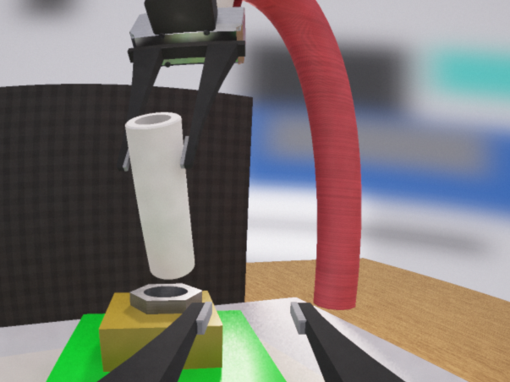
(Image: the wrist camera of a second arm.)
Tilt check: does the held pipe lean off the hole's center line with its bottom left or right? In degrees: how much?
right, 7.2°
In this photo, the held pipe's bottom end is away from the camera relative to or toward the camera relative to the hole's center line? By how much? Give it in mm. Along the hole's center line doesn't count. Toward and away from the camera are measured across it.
Can't tell exactly from this view: probably between 6.0 mm toward and 6.0 mm away. I'd look again from closer, or from another side.
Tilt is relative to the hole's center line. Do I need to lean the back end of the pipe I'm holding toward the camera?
No.
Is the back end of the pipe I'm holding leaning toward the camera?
Yes.
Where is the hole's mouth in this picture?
(165, 291)
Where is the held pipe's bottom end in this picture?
(172, 265)
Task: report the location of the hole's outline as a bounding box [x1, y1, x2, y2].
[143, 286, 188, 297]
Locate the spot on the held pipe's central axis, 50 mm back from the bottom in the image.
(162, 200)
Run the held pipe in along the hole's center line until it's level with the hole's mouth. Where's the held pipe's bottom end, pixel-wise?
(172, 291)
